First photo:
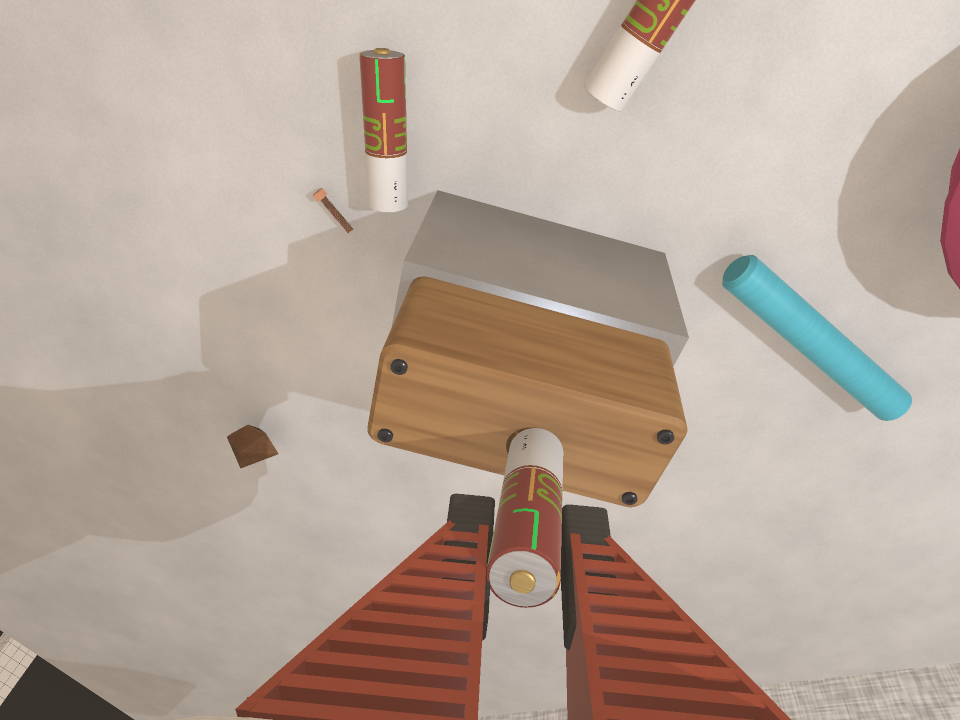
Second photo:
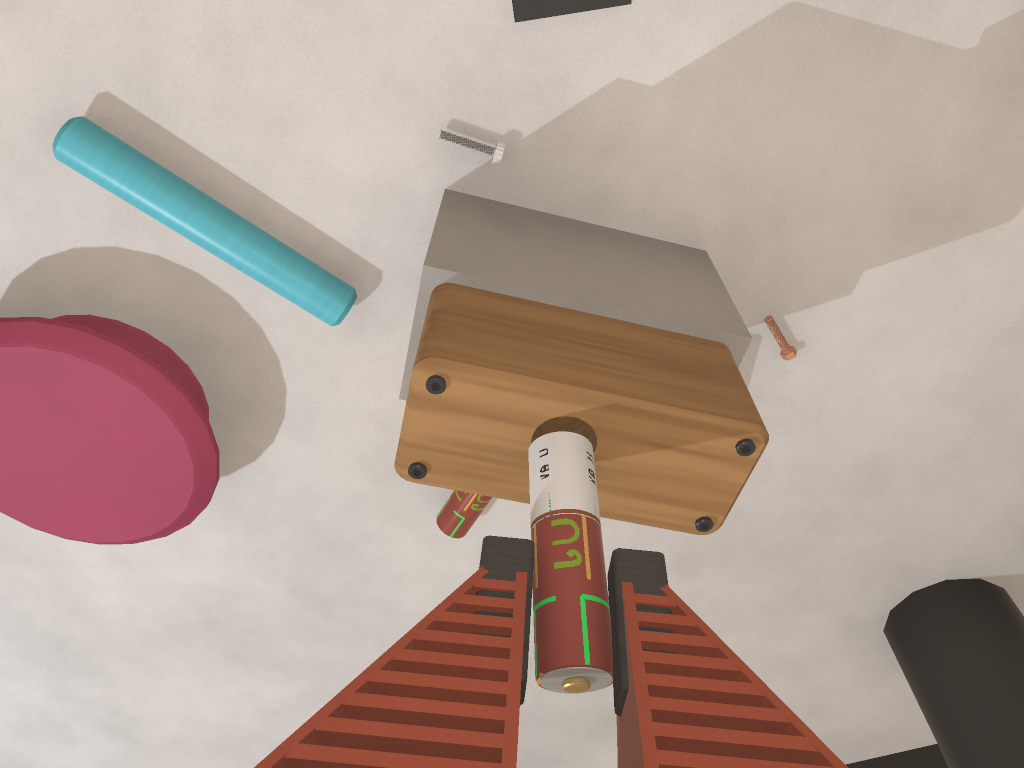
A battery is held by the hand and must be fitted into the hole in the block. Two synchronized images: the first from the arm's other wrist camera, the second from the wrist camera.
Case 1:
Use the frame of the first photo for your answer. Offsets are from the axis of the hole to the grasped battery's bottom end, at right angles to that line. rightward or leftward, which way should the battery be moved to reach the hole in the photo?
leftward
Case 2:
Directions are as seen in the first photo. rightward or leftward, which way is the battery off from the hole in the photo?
rightward
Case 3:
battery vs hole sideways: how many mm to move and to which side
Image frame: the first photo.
0.9 mm, left
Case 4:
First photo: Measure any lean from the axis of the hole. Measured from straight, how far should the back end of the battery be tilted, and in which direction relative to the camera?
15°, away from the camera
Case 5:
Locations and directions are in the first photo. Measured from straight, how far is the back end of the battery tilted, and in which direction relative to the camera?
15°, toward the camera
